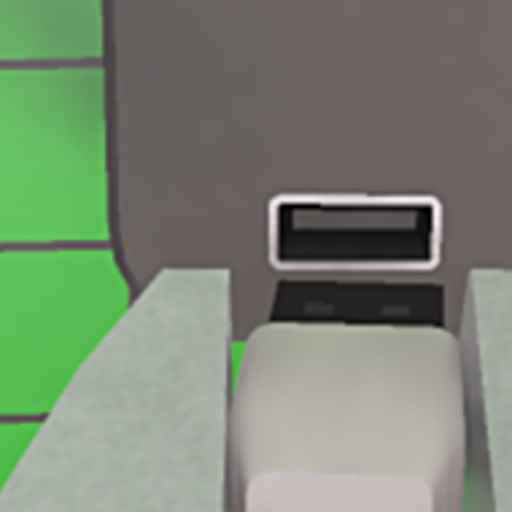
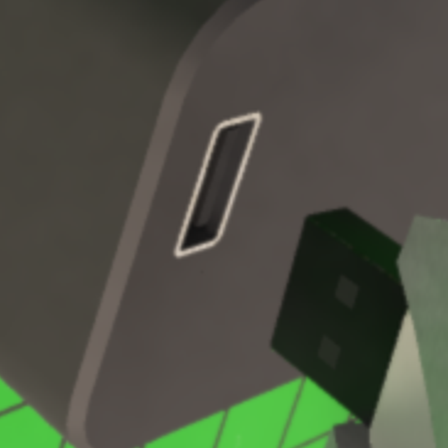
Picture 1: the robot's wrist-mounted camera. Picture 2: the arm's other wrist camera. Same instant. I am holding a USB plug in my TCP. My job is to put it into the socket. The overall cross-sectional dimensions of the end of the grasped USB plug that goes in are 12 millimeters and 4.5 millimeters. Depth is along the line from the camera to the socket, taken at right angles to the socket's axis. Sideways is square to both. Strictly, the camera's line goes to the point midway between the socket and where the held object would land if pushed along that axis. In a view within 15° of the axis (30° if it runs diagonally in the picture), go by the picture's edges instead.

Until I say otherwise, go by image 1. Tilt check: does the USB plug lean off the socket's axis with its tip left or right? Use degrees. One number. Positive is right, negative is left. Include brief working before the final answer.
Tip at [360, 309]
30 mm back along its center line: [340, 505]
If it were straight, that would be at [384, 445]
The difference has a component of 42.8 px left
At about 17.73 px/mm, that's 42.8 / 17.73 = 2.4 mm
Its rear end leans asin(2.4 / 30) = 5° that way, so its tip points right
=> 5
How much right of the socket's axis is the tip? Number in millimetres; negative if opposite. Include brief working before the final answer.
Tip at [360, 309], socket at [354, 232]
Gap along the axis ≈ 12.2 mm
Pushed straight in, it lands at [353, 270]
Its miss has a component of 1.3 px left
Scale that way ≈ 12.75 px/mm
Offset = 1.3 / 12.75 = 0.1 mm
=> -0.1
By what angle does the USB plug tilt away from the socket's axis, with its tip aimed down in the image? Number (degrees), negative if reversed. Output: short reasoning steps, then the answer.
Tip at [360, 309]
30 mm back along its center line: [340, 505]
If it were straight, that would be at [384, 445]
The difference has a component of 61.2 px down in the image
At about 16.69 px/mm, that's 61.2 / 16.69 = 3.7 mm
Its rear end leans asin(3.7 / 30) = 7° that way, so its tip points up in the image
=> -7
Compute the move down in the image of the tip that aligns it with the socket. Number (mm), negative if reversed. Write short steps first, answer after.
Tip at [360, 309], socket at [354, 232]
Gap along the axis ≈ 12.2 mm
Pushed straight in, it lands at [353, 270]
Its miss has a component of 37.3 px down in the image
Scale that way ≈ 12.48 px/mm
Offset = 37.3 / 12.48 = 3.0 mm
=> -3.0
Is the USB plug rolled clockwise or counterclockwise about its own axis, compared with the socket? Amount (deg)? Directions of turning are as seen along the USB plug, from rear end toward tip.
0°
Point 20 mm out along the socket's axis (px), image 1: [367, 296]
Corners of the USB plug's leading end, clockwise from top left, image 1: [277, 278], [444, 282], [442, 340], [277, 336]
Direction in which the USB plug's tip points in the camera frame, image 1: [0.05, -0.41, 0.91]
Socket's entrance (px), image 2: [217, 185]
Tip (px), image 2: [306, 276]
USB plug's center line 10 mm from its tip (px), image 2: [401, 348]
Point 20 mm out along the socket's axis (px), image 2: [409, 326]
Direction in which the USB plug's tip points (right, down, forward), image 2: [-0.51, -0.39, 0.77]
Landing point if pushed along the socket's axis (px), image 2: [193, 191]
